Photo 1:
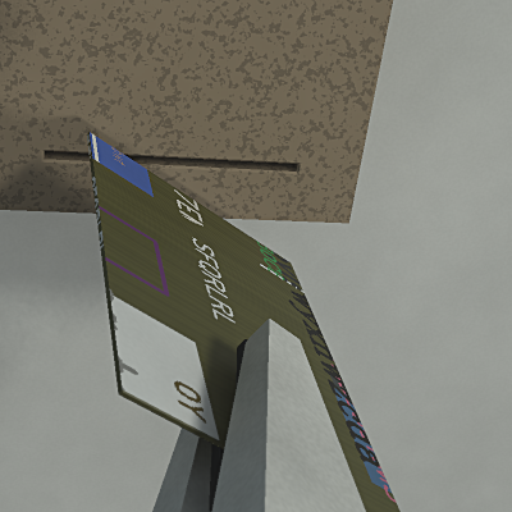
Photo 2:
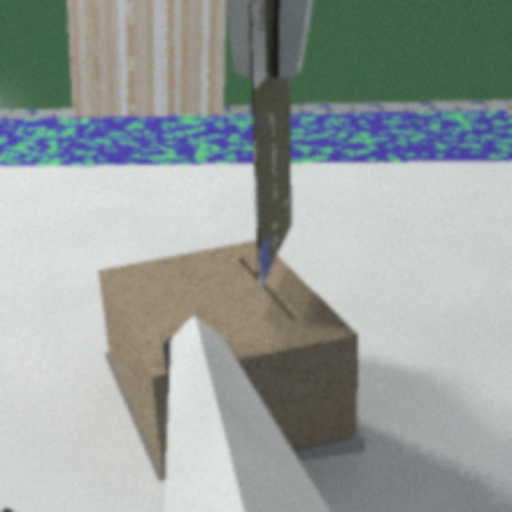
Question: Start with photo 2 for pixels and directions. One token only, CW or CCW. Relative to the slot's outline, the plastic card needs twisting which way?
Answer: CCW
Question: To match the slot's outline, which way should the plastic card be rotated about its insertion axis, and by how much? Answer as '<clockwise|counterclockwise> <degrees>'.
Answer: counterclockwise 32
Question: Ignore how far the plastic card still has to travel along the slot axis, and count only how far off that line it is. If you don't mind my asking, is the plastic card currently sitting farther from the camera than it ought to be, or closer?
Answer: farther
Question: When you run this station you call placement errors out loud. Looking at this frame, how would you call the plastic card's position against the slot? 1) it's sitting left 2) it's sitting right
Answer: 2
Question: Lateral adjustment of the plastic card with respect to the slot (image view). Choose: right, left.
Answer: Left
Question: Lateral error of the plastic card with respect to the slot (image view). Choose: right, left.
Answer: Right
